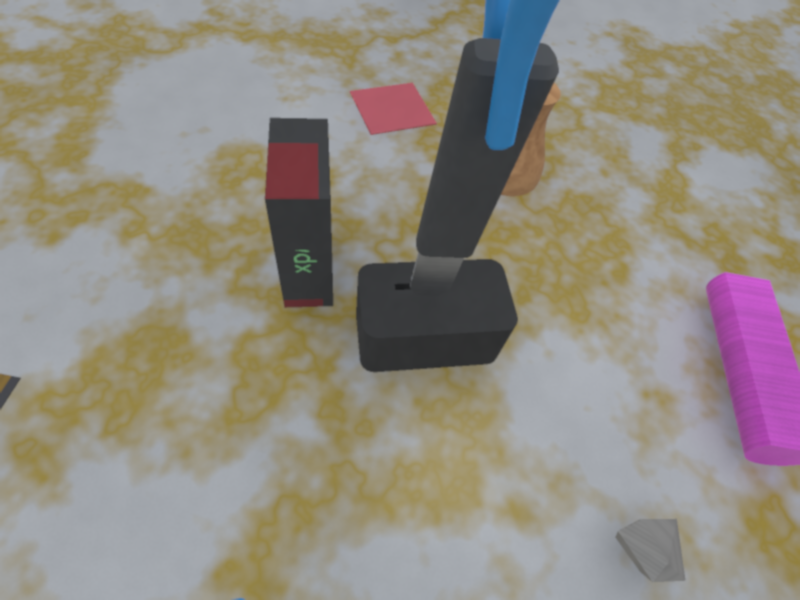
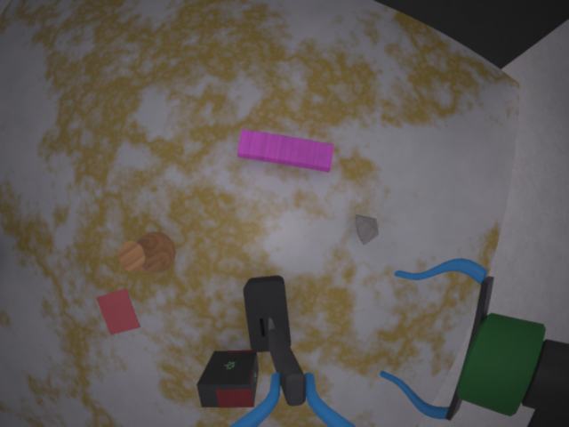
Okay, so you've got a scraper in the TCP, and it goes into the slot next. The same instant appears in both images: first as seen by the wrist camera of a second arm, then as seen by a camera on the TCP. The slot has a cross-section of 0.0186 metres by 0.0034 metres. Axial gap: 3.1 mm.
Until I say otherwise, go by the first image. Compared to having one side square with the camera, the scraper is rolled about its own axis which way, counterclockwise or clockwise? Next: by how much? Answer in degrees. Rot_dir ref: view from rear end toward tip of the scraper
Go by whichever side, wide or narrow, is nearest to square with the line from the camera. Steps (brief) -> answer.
Across its tip, its midline runs from (416, 294) to (437, 294)
Square to the camera, that would run from (416, 290) to (437, 298)
So it's rolled about 20° counterclockwise
Answer: Counterclockwise, 20°
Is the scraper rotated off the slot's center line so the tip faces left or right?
Left
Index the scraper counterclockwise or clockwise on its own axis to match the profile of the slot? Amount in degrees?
Counterclockwise, 5°
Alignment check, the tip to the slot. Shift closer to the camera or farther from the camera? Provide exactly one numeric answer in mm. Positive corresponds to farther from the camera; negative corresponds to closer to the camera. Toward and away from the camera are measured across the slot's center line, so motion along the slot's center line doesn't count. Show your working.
The first image: tip at (427, 294), slot at (415, 286)
The second image: tip at (269, 324), slot at (262, 327)
Let g be the gap along the axis, d the offset away from the first image's camera, and s the offset to the right in the first image
s ≈ 5.9 mm
In the first image it looks -2.5 mm out along the axis: 0.57 g + 0.82 d - 0.02 s = -2.5
In the second image it looks 5.5 mm across the axis (right is positive): -1.0 d + 0.08 s = 5.5
Solving: g = 3.1 mm, d = -5.0 mm
Answer: 5.0
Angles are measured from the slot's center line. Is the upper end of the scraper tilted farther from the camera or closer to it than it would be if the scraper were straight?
closer
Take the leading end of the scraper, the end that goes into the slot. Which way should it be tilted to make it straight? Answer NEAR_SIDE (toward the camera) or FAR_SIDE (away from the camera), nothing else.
NEAR_SIDE
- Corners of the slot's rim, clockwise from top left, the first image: (394, 283), (435, 282), (436, 288), (395, 290)
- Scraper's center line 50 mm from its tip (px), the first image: (448, 233)
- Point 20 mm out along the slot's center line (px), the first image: (421, 259)
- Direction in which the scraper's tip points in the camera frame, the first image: [-0.10, 0.41, 0.91]
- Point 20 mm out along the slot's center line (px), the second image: (261, 334)
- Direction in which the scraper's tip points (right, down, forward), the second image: [-0.17, 0.06, 0.98]
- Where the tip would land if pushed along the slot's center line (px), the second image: (269, 323)
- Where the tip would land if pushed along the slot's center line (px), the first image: (426, 298)
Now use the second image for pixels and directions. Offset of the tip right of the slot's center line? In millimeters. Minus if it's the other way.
5.7
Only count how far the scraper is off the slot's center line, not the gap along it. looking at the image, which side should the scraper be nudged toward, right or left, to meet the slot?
left
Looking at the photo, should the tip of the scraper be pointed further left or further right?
It should be pointed further right.
